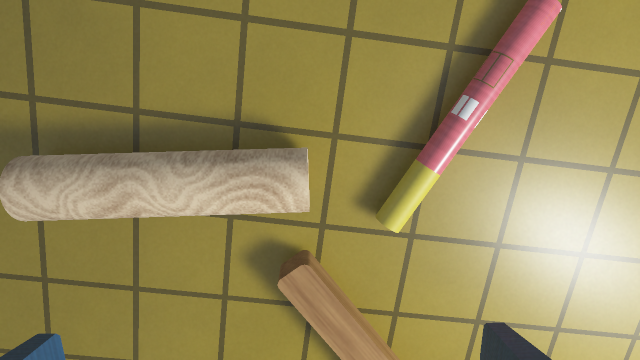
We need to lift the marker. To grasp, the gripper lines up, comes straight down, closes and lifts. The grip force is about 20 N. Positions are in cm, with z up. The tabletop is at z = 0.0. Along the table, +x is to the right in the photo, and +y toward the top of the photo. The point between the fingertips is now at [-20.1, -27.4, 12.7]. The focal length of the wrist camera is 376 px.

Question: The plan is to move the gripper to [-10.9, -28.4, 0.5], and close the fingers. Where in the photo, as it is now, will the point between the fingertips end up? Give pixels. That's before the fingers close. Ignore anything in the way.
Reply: [451, 215]

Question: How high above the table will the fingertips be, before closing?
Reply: 0.5 cm

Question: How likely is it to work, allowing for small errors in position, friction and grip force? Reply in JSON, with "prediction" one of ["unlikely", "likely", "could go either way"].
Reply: {"prediction": "likely"}
